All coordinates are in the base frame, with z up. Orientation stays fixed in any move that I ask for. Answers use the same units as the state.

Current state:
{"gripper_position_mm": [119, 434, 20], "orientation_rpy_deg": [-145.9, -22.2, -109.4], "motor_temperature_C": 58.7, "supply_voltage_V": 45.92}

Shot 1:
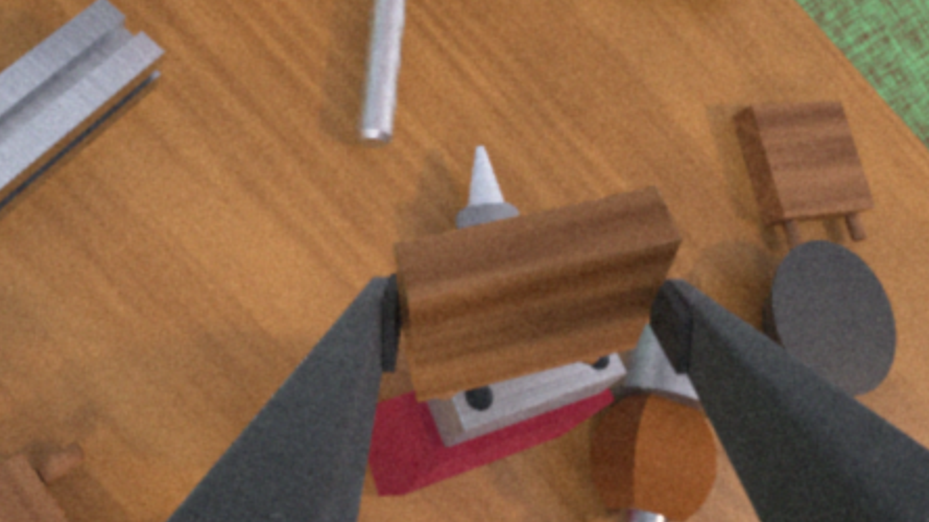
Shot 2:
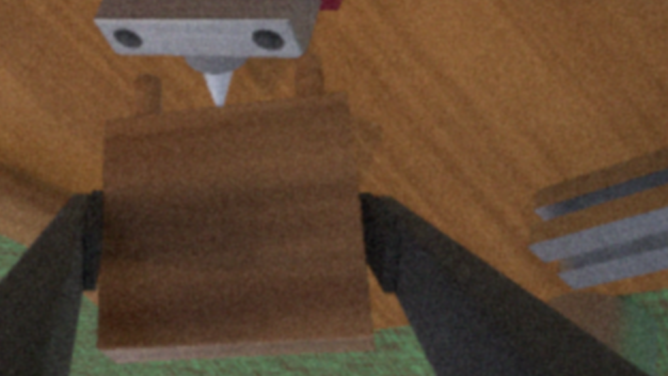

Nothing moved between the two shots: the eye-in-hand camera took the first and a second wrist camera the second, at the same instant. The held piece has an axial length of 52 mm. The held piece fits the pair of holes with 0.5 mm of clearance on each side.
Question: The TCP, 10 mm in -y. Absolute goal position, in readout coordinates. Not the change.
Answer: [119, 424, 20]
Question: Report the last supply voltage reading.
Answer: 45.92 V
